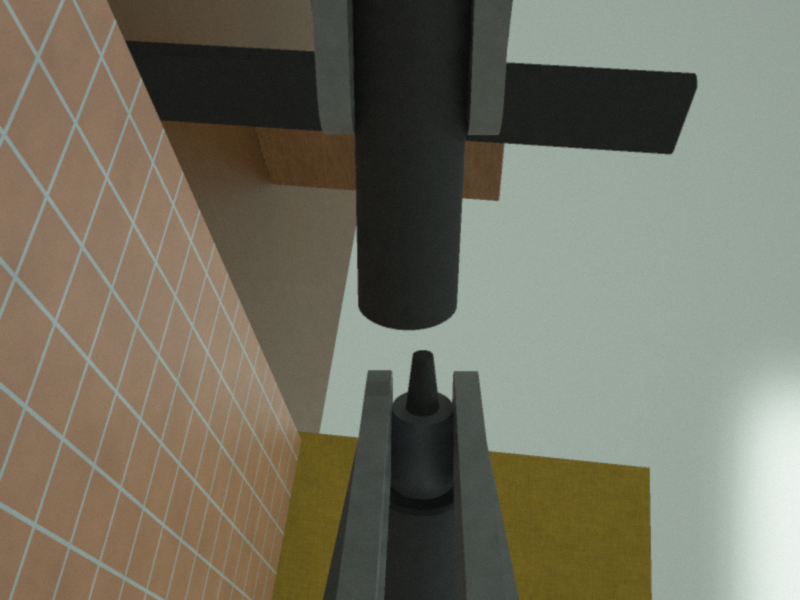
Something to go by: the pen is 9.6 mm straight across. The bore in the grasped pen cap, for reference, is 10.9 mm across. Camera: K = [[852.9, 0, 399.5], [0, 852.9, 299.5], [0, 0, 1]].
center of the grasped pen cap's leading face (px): (407,305)
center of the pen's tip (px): (423,355)
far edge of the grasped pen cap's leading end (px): (407,281)
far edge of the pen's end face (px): (422,349)
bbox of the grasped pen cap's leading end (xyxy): [358, 281, 456, 331]
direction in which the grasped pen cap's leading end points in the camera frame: [-0.01, 0.86, 0.51]
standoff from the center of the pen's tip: 9.2 mm
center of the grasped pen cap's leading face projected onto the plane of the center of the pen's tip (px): (407,365)
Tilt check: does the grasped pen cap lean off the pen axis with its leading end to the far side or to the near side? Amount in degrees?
3 degrees to the far side
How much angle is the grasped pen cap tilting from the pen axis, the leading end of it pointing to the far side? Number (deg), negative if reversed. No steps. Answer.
+3
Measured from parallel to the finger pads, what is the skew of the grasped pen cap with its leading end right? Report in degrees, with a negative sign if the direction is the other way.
-1
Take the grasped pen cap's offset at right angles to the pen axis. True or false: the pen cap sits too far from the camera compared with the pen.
False
